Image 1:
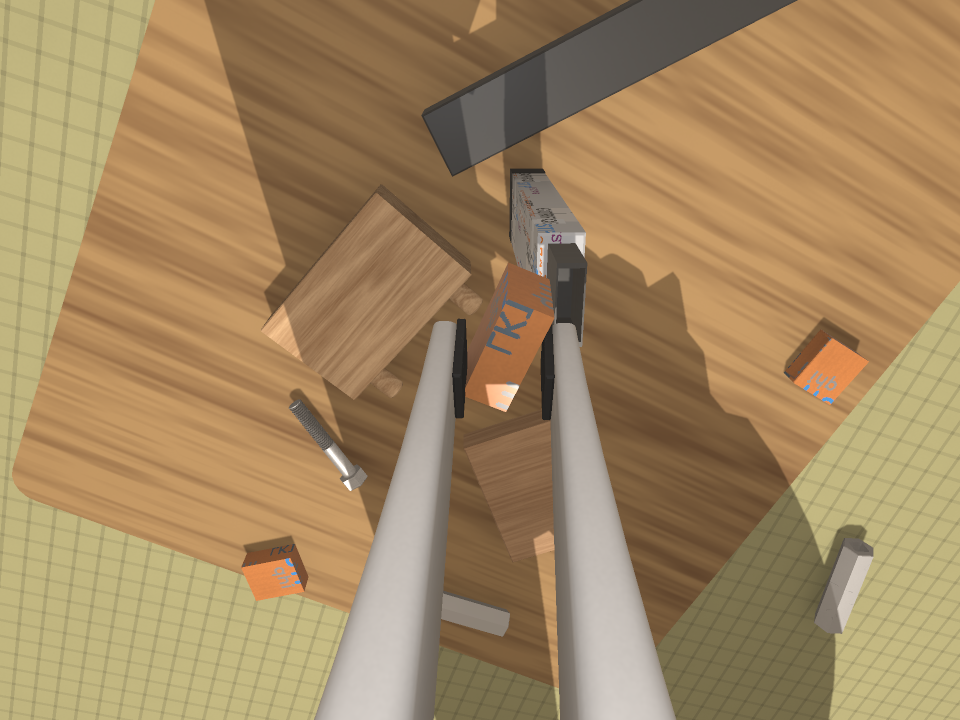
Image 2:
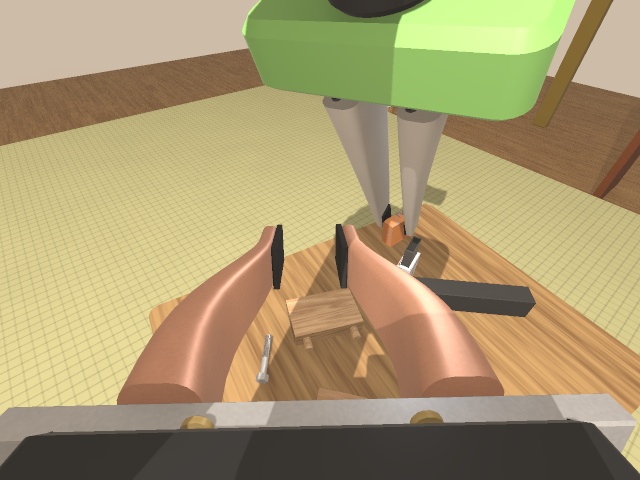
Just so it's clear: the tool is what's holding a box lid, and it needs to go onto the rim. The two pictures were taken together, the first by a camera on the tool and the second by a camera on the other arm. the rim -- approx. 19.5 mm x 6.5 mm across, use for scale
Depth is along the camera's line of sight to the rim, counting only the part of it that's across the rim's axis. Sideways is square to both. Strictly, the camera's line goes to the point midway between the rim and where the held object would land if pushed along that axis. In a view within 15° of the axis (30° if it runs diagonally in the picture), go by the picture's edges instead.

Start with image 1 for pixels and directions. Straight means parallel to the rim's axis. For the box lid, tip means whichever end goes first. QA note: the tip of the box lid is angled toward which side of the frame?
Right
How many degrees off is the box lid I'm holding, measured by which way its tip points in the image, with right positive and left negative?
5°
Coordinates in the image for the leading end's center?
(507, 315)
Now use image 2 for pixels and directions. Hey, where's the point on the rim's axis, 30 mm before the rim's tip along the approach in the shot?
(423, 213)
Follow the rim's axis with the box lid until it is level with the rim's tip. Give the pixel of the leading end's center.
(396, 238)
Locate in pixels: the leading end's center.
(396, 237)
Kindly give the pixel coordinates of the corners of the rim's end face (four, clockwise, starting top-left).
(413, 235), (421, 238), (413, 253), (404, 250)
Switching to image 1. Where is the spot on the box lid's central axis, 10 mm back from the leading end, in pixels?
(507, 335)
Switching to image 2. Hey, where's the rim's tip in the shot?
(413, 244)
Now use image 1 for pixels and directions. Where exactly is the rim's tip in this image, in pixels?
(569, 306)
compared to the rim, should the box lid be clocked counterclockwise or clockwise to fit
counterclockwise
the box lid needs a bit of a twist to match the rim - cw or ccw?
ccw
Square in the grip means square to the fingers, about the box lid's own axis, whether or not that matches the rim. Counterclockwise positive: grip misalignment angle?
-23°
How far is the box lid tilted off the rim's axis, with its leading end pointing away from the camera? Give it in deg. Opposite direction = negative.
-2
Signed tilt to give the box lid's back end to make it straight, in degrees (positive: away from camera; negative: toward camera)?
-2°
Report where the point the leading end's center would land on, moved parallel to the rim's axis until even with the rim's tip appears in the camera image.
(507, 313)
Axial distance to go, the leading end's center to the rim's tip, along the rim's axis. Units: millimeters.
1 mm
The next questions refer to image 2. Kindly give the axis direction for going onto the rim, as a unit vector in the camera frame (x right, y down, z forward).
[-0.01, 0.72, 0.69]
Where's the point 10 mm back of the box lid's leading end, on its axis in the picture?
(397, 228)
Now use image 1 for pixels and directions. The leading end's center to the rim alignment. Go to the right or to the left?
Right
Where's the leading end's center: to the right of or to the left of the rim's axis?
Left
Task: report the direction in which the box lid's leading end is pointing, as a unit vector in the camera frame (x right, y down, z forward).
[0.03, -0.46, 0.89]
